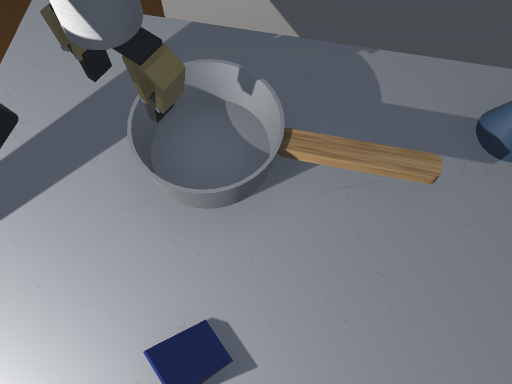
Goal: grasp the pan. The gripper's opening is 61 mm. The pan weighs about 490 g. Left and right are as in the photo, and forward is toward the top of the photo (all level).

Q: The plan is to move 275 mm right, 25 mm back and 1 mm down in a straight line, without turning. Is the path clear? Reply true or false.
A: true
